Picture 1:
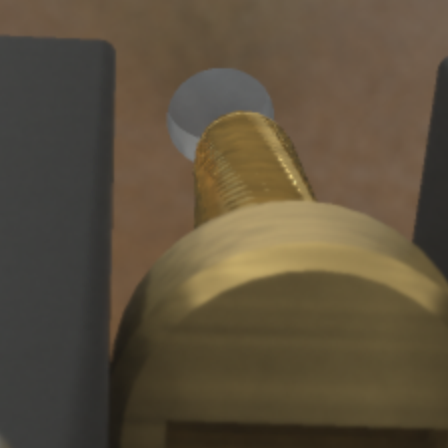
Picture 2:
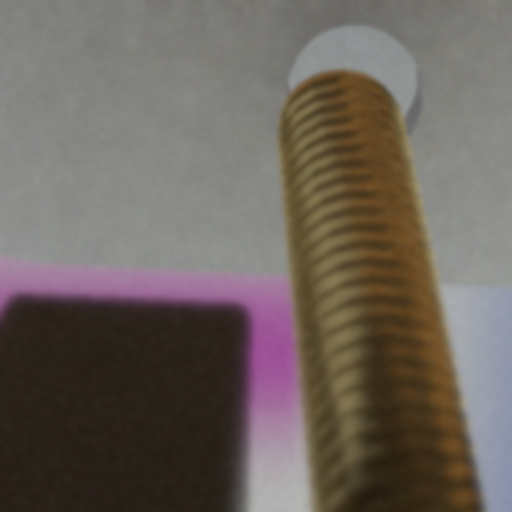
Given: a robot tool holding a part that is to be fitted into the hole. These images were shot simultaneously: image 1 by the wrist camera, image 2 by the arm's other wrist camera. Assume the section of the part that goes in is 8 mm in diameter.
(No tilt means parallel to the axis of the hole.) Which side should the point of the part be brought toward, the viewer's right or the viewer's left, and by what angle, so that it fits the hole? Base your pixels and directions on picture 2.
The viewer's right, 3°
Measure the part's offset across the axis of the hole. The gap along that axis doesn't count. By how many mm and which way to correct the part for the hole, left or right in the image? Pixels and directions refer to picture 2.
1.2 mm right
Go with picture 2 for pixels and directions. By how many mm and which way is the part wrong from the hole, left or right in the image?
1.2 mm left
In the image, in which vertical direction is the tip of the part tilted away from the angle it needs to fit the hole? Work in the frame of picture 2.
Up
